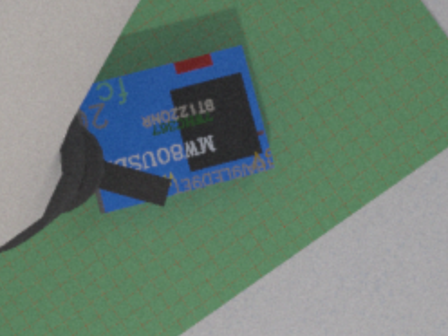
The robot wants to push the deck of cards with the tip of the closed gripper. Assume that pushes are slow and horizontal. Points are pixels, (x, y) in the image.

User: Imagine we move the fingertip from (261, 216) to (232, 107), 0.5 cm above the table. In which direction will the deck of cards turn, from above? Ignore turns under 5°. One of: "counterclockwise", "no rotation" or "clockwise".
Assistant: counterclockwise
